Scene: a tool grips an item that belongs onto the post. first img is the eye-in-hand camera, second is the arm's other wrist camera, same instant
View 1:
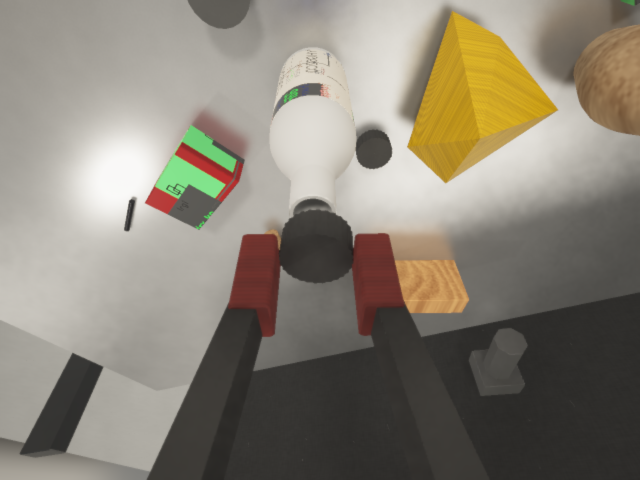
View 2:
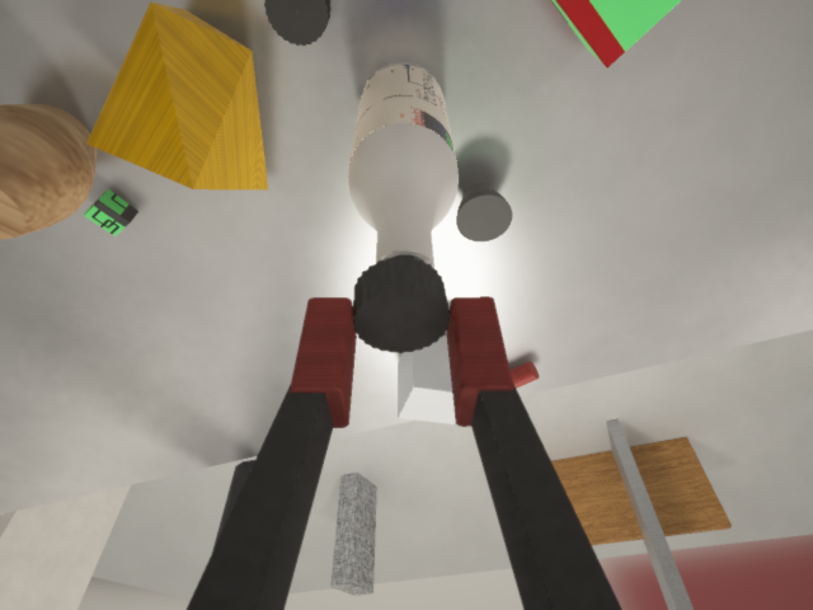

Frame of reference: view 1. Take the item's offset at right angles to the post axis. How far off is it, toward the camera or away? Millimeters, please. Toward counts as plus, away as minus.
-1.9 mm

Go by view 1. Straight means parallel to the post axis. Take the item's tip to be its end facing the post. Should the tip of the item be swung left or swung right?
It should be swung left.

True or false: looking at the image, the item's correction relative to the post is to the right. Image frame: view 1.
False

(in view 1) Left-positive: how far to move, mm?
1.6 mm

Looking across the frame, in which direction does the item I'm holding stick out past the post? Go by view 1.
To the right.
